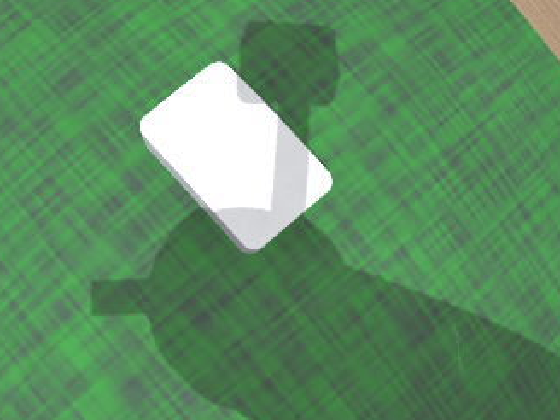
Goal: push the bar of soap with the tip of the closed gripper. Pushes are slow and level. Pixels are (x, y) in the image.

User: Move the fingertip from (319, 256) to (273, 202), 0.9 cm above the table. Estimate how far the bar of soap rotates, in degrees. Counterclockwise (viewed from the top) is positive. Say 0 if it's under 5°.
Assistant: 0
